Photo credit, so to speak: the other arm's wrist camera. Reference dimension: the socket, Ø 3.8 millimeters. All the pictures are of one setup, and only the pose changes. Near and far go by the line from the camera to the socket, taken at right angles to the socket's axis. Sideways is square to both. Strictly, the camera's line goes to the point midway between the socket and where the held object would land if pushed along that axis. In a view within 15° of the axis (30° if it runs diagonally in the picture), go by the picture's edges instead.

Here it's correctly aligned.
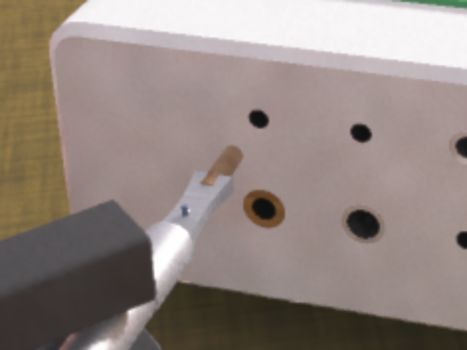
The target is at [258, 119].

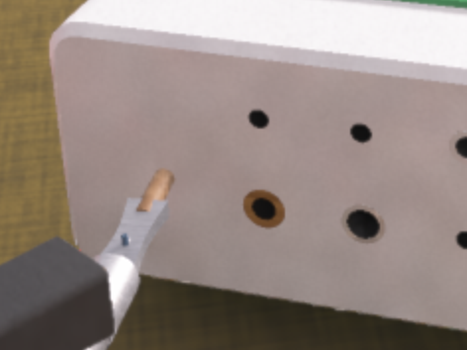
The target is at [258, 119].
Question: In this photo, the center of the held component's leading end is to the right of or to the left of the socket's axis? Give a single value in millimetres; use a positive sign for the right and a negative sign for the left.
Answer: -7

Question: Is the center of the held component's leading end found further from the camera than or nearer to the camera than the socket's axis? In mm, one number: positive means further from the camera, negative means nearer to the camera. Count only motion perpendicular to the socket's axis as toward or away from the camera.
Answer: 5
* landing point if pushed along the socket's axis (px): [213, 114]
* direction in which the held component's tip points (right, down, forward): [0.16, -0.42, 0.90]

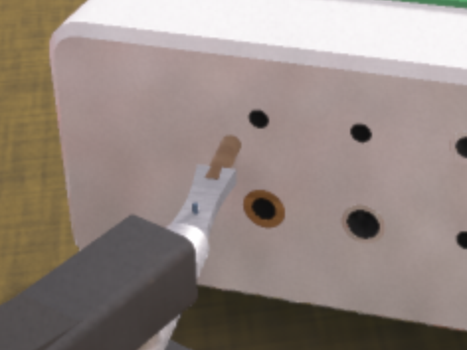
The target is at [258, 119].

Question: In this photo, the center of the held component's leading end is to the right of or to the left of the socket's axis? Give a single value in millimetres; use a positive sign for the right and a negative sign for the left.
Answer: -1

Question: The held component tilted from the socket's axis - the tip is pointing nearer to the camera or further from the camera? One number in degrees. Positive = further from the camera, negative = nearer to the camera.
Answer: -1
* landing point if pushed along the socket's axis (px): [250, 116]
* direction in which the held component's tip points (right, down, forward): [0.19, -0.48, 0.86]

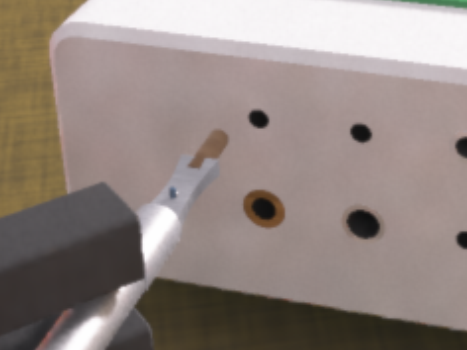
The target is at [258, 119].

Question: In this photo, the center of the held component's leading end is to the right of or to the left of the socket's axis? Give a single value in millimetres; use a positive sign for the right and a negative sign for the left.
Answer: -4

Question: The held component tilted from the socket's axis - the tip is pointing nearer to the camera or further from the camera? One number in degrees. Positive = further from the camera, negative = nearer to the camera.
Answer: 0

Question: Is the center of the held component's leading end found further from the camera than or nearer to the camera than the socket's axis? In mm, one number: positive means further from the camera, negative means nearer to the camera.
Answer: 3
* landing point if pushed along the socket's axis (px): [235, 116]
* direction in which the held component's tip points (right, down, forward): [0.27, -0.41, 0.87]
